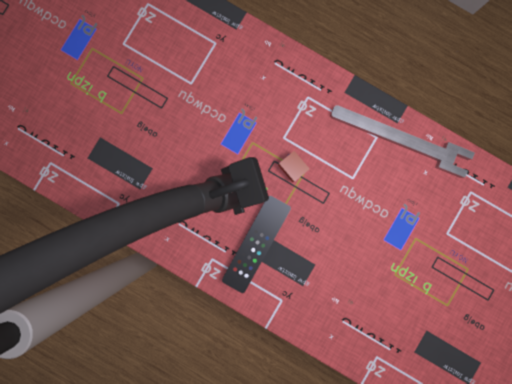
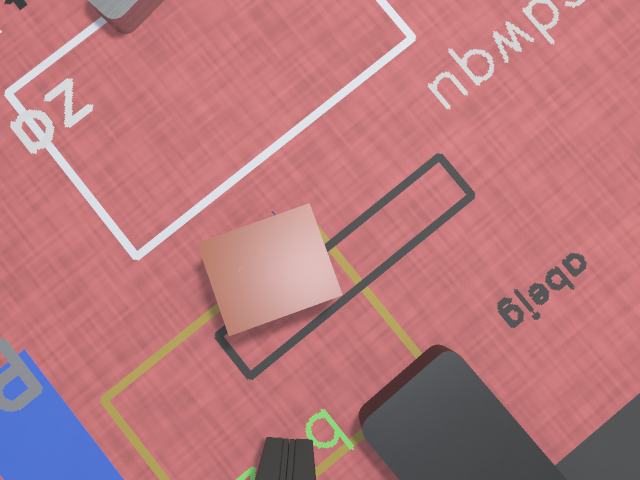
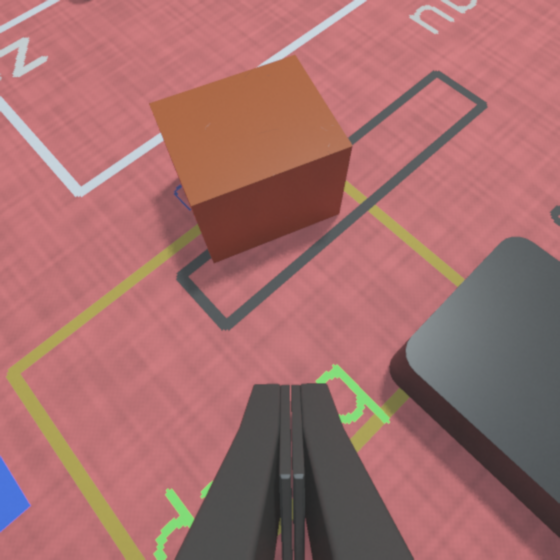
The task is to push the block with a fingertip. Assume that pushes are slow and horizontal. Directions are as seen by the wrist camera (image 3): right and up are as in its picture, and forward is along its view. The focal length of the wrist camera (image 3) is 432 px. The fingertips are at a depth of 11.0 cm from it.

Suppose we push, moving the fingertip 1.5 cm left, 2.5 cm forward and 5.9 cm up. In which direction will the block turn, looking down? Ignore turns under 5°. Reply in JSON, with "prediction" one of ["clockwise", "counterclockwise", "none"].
{"prediction": "clockwise"}

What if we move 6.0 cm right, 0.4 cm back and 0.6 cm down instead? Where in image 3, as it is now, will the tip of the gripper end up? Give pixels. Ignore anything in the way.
(538, 450)

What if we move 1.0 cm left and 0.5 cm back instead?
(249, 427)
